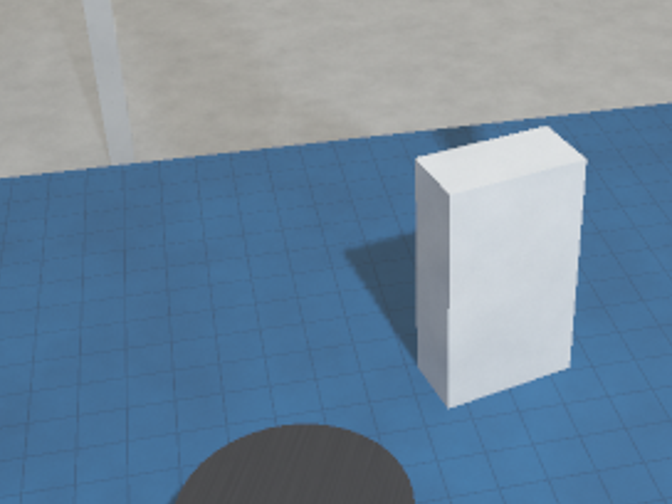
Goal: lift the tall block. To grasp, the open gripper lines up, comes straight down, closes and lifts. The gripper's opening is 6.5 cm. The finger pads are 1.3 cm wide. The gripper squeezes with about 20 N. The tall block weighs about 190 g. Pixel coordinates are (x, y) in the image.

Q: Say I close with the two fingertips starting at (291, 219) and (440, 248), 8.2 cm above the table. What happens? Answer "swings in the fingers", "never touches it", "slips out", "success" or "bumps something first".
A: bumps something first
